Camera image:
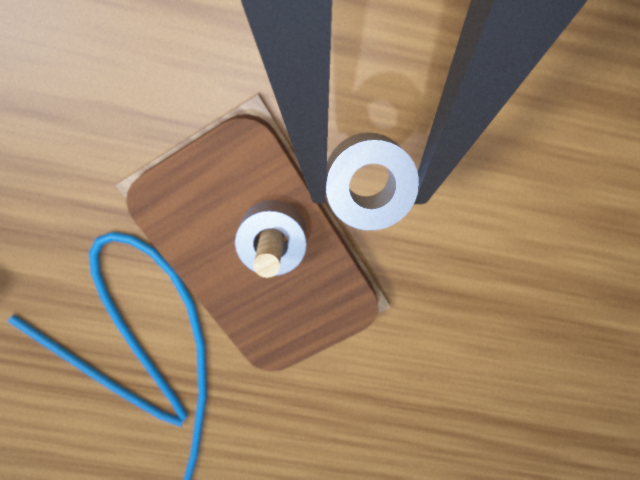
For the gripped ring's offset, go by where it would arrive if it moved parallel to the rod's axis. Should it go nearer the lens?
No
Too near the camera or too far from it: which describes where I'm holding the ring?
Too near the camera.
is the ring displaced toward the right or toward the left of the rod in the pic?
toward the right
